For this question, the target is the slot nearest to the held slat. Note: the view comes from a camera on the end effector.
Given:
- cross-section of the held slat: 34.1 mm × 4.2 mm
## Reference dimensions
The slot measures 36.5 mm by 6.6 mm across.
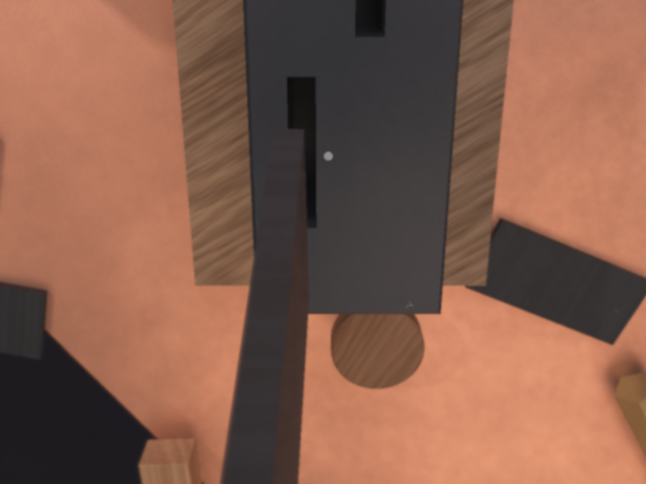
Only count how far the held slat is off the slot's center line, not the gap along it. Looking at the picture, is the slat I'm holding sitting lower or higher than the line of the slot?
higher
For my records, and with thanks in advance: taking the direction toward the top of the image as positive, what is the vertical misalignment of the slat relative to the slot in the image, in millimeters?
+5.0 mm
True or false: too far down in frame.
False
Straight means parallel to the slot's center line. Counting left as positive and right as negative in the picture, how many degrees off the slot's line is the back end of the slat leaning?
2°
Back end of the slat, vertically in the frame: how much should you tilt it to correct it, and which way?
20°, up
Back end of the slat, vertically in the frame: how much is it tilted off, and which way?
20°, down
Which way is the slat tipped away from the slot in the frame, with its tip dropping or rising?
rising
